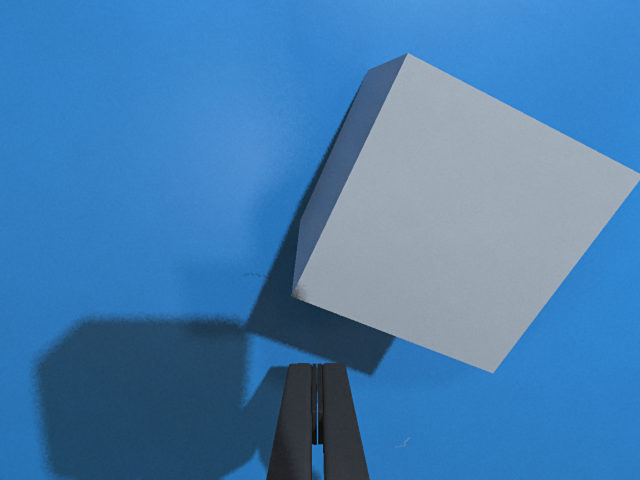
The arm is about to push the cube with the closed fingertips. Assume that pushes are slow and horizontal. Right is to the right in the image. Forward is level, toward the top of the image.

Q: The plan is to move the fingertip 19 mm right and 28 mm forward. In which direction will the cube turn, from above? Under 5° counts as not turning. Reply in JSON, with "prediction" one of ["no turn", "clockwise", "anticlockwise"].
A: {"prediction": "anticlockwise"}

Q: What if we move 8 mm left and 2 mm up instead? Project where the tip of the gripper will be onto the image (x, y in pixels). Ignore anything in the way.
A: (281, 385)

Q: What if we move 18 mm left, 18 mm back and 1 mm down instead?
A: (246, 432)
